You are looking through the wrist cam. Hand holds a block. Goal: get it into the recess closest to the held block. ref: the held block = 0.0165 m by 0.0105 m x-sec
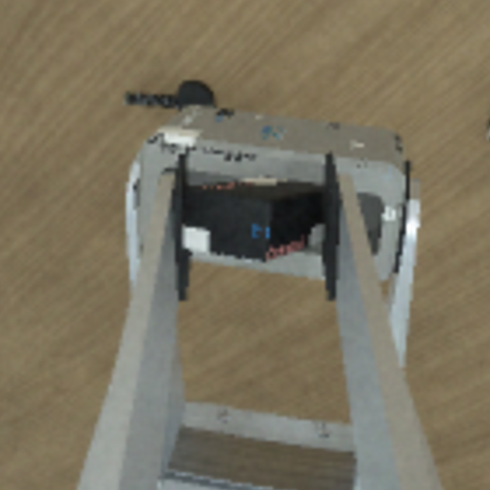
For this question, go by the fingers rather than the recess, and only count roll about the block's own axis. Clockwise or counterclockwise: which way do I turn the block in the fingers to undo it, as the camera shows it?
counterclockwise
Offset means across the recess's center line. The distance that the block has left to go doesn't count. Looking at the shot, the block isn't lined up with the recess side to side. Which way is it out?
Left
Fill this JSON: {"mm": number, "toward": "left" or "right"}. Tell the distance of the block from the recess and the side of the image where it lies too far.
{"mm": 7.2, "toward": "left"}
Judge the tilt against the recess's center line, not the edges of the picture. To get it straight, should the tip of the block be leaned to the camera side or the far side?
Lean it 8° to the camera side.
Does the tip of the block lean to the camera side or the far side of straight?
It leans to the far side, by 8°.
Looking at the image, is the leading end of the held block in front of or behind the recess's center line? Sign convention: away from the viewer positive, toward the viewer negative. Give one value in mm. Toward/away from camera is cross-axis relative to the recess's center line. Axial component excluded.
-4.0
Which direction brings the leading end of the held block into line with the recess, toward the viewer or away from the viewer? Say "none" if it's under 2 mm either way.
Away
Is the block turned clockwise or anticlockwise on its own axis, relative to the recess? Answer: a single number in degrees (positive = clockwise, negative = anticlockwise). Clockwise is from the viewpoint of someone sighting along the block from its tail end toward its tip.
-4
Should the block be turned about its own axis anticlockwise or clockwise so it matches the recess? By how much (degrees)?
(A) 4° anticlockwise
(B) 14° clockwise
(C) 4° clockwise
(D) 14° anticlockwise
C
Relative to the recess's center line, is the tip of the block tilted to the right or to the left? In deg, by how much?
Right, 20°
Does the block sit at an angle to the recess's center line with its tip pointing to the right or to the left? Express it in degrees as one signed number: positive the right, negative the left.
20
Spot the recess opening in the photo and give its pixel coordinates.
(331, 223)
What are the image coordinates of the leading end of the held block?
(298, 207)
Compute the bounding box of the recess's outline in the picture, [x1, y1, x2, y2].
[277, 182, 386, 261]
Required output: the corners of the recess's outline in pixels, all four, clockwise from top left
(284, 182), (386, 195), (377, 261), (277, 249)
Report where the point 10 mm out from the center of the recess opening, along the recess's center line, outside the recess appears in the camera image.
(327, 241)
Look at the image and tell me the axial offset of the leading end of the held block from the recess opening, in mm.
6.9 mm
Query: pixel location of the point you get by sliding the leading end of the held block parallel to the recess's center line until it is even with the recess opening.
(302, 196)
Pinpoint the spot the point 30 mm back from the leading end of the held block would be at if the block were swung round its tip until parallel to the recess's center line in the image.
(275, 269)
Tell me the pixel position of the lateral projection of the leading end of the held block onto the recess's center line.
(328, 235)
